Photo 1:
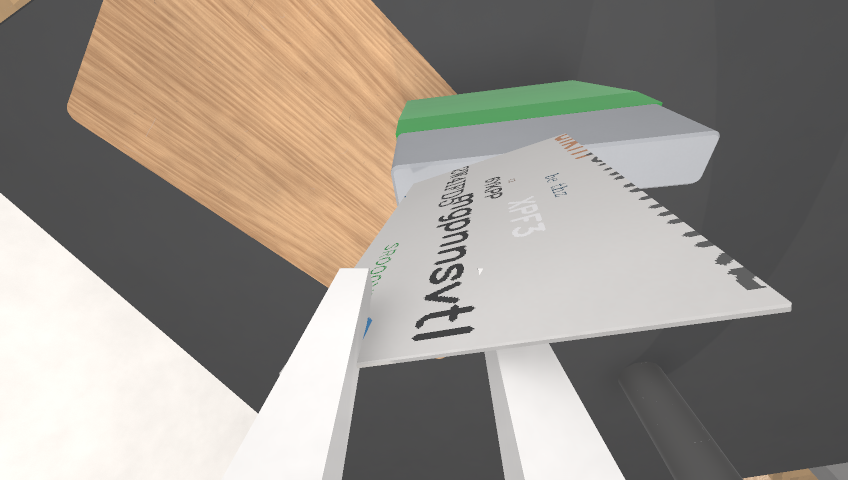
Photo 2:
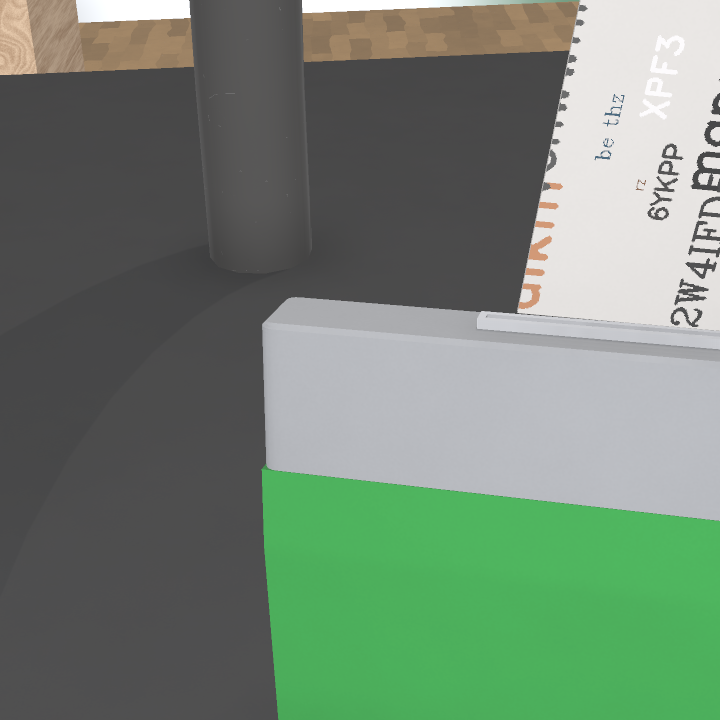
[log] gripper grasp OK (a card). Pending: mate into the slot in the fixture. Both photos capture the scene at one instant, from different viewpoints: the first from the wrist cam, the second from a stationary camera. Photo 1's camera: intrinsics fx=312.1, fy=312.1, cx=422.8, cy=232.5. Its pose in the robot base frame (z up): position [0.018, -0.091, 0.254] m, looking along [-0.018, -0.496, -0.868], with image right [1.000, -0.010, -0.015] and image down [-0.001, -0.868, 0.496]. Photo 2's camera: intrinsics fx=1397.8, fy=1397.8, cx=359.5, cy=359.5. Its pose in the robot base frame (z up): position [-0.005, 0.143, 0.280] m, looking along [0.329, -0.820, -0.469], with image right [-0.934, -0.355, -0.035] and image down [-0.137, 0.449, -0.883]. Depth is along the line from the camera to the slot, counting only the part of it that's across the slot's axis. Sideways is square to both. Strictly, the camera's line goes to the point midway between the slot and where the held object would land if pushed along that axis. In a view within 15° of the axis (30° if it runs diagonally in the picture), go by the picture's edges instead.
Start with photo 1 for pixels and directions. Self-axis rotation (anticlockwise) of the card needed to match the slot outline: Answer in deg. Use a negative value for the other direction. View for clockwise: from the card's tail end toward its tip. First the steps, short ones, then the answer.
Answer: Across its tip, its midline runs from (417, 183) to (561, 136)
Matched to the slot, that would run from (412, 165) to (562, 157)
So it's rolled about 16° anticlockwise
Final answer: -16
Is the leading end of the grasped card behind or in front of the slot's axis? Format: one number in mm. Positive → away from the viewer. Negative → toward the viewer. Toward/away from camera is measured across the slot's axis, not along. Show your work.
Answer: Photo 1: tip at (483, 161), slot at (502, 186)
Photo 2: tip at (643, 323), slot at (609, 325)
Let g be the gap along the axis, d the offset away from photo 1's camera, and s the offset to the right in photo 1
s ≈ -2.8 mm
In photo 1 it looks -10.4 mm out along the axis: 0.52 g + 0.85 d + 0.02 s = -10.4
In photo 2 it looks 0.9 mm out along the axis: 0.94 g + 0.32 d - 0.09 s = 0.9
Solving: g = 6.1 mm, d = -15.9 mm
Final answer: -15.9
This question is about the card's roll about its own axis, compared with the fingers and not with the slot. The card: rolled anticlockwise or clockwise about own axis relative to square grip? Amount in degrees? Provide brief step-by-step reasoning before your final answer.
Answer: Across its tip, its midline runs from (417, 183) to (561, 136)
Square in the fingers, that would run from (412, 158) to (561, 164)
So it's rolled about 21° anticlockwise
Final answer: 21° anticlockwise
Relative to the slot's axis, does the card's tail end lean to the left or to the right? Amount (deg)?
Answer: 5° left
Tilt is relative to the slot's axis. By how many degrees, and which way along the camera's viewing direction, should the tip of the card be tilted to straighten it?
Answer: 14° toward the camera
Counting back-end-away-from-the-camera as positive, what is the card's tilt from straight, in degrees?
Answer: -14 degrees
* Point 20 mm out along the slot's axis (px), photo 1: (514, 214)
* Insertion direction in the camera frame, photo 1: [0.00, -0.60, 0.80]
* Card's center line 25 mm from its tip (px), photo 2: (670, 219)
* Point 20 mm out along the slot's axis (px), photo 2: (615, 239)
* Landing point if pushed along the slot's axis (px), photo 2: (641, 350)
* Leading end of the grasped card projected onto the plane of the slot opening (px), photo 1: (481, 154)
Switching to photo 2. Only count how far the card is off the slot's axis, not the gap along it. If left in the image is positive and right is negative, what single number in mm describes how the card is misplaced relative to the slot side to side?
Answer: -7.2 mm
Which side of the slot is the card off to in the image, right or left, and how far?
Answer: Right, 7.2 mm
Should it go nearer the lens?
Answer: No
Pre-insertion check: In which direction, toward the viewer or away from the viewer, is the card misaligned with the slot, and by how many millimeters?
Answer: Toward the viewer, 14.4 mm
